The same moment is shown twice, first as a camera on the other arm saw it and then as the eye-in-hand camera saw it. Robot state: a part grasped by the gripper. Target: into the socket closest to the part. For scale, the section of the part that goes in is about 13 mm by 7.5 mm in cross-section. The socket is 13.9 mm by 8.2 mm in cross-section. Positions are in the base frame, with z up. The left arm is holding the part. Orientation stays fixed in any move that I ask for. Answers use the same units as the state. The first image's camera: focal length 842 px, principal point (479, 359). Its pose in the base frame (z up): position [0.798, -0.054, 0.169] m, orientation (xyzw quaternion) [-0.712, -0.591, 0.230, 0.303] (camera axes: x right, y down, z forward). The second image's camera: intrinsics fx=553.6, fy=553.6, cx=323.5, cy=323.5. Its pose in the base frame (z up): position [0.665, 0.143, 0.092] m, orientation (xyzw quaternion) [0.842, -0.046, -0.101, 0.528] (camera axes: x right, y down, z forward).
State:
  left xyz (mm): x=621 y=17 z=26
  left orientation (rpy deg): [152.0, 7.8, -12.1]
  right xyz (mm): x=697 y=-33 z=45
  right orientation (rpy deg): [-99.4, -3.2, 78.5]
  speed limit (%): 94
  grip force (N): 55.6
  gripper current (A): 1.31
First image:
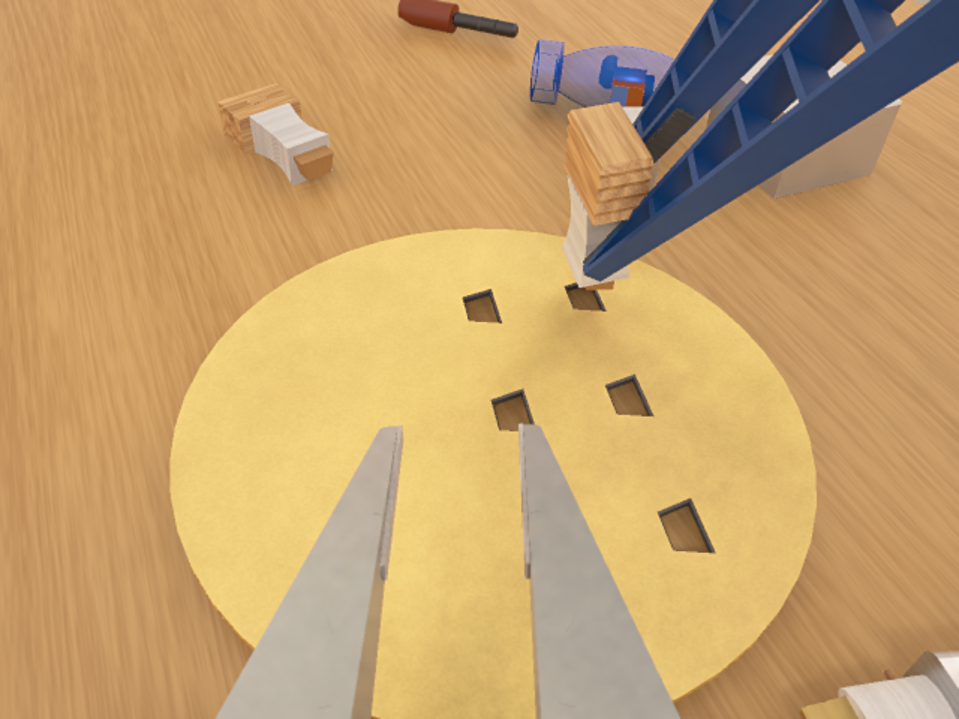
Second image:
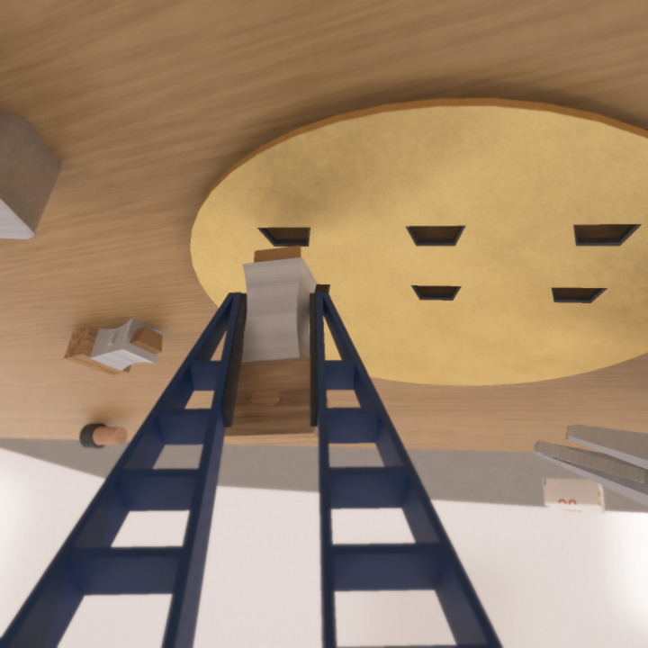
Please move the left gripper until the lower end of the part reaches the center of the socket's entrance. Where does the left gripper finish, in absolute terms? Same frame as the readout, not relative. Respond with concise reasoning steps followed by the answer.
Now at x=621 y=17 z=26
Move by x=0 y=-2 z=-7
x: 621 + 0 = 621
y: 17 - 2 = 15
z: 26 - 7 = 19
So: x=621 y=15 z=19
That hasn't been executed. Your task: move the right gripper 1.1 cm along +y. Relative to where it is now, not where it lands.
x=0 y=11 z=0
